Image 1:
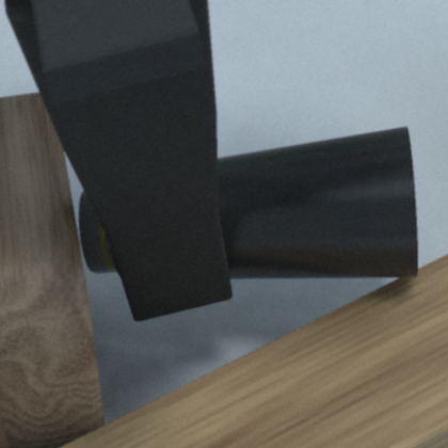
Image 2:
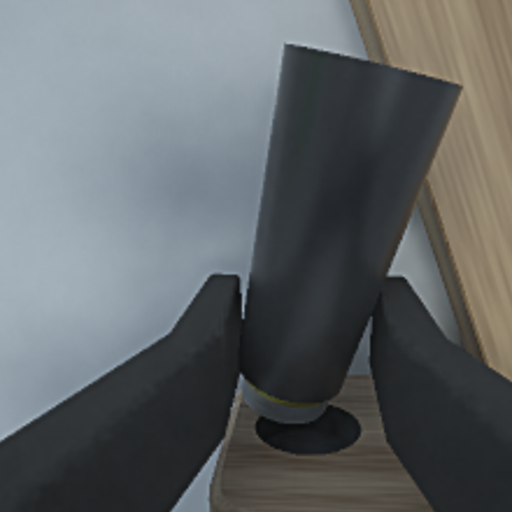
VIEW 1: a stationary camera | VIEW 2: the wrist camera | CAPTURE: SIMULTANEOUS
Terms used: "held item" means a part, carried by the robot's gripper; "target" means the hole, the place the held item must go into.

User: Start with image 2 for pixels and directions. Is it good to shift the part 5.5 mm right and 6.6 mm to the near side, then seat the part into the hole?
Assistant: Not yet. Tilt the part's tail end 13 deg left and 9 deg to the far side, pivoting on its leading end. Then make that move, and guide it straight in.

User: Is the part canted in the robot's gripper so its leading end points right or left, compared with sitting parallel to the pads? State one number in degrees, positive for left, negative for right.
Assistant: +13

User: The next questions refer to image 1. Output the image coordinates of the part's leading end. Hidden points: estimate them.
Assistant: (89, 230)

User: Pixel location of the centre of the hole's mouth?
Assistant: (73, 229)

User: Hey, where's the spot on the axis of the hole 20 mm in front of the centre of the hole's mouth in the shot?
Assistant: (164, 216)

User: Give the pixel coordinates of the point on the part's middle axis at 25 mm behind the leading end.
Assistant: (199, 220)

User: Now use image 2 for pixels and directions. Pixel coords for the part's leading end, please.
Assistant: (282, 395)

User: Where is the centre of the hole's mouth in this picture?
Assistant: (307, 425)

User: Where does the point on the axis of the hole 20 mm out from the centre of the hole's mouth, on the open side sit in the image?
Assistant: (309, 335)

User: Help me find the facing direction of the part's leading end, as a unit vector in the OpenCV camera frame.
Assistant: [-0.22, 0.91, 0.34]

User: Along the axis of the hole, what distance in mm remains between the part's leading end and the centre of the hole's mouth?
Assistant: 3.6 mm

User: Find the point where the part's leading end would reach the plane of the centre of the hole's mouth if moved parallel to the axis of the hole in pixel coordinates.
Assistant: (282, 410)

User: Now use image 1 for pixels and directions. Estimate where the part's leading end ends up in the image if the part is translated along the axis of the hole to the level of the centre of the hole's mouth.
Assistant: (73, 232)

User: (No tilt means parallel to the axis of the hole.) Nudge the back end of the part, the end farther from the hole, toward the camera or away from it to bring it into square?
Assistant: Away from it
